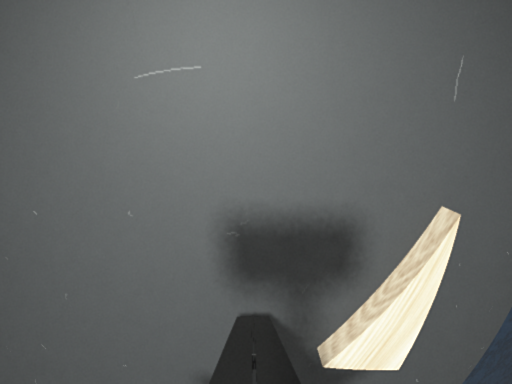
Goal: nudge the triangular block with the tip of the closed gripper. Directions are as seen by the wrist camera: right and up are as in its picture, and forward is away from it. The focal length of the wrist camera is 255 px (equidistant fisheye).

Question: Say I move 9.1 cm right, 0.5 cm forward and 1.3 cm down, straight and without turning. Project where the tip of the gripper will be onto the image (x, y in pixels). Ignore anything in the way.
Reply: (405, 322)

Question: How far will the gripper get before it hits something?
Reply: About 4.0 cm
